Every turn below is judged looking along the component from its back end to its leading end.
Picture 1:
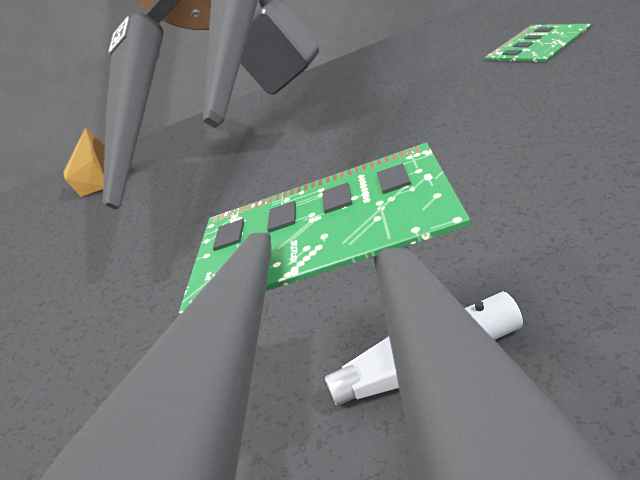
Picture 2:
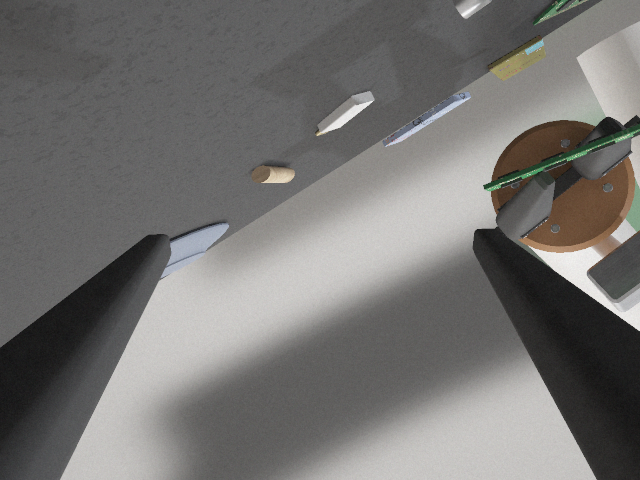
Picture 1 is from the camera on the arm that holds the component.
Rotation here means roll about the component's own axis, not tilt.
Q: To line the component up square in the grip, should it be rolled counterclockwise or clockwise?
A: clockwise
